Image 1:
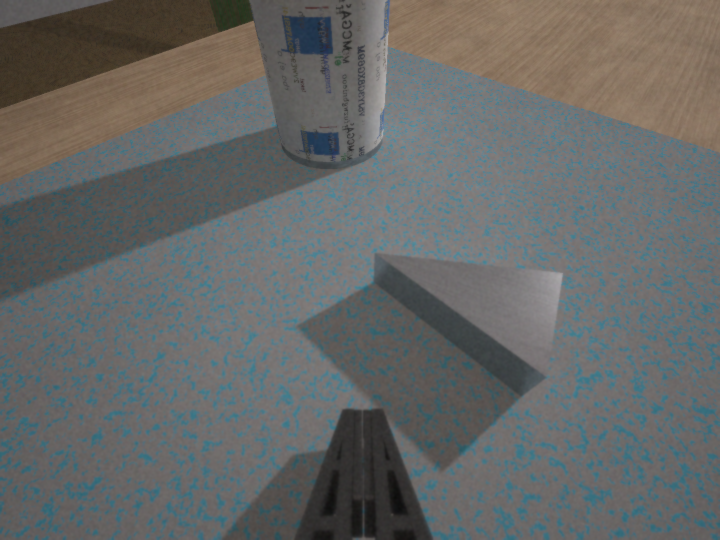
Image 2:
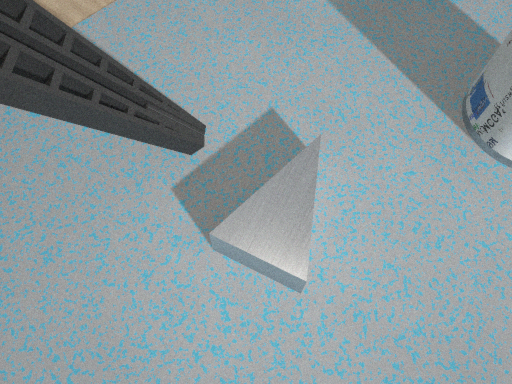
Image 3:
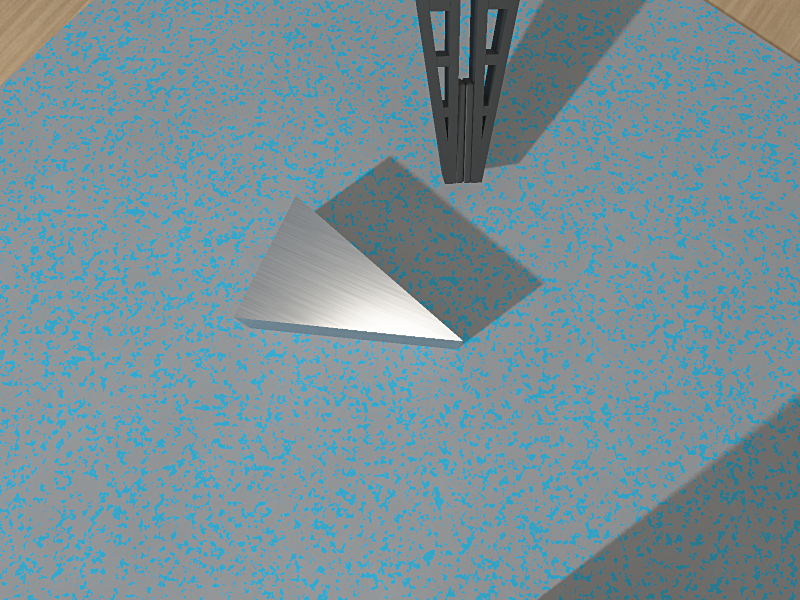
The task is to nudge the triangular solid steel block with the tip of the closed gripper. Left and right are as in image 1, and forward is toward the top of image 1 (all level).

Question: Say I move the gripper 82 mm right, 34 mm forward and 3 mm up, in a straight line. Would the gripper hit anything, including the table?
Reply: Yes

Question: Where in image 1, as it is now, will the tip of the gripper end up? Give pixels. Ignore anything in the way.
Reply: (582, 321)

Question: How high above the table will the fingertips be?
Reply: 9 mm

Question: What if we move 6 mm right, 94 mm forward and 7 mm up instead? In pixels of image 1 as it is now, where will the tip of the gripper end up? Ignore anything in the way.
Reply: (374, 206)

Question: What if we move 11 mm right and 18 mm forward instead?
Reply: (395, 367)
